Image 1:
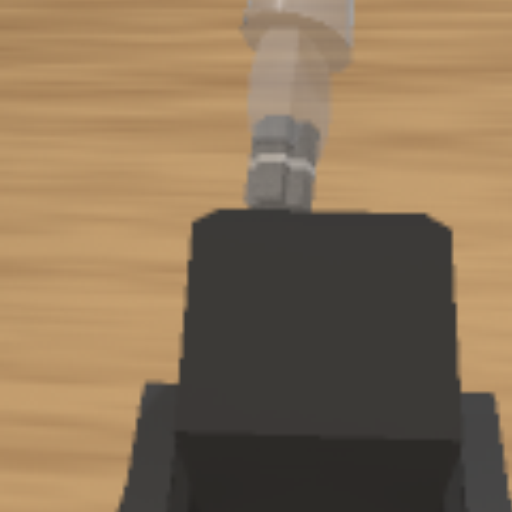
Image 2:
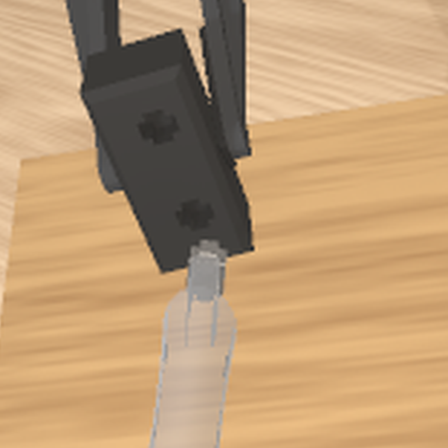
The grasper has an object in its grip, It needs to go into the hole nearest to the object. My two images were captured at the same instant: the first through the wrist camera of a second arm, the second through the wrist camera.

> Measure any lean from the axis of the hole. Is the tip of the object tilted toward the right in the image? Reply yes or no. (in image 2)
yes
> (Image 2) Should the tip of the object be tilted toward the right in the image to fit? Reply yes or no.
no
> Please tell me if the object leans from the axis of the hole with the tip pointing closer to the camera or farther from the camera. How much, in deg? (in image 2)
3 deg farther
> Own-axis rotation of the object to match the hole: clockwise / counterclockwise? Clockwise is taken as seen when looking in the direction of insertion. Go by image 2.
Counterclockwise
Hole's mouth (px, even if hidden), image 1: (299, 333)
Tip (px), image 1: (277, 208)
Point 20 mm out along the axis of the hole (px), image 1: (304, 133)
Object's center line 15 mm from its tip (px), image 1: (294, 69)
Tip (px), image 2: (209, 254)
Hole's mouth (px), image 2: (195, 215)
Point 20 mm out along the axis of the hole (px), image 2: (196, 292)
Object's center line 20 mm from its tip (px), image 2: (198, 337)
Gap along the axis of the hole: 11.8 mm
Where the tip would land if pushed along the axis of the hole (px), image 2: (207, 211)
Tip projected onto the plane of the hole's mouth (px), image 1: (272, 332)
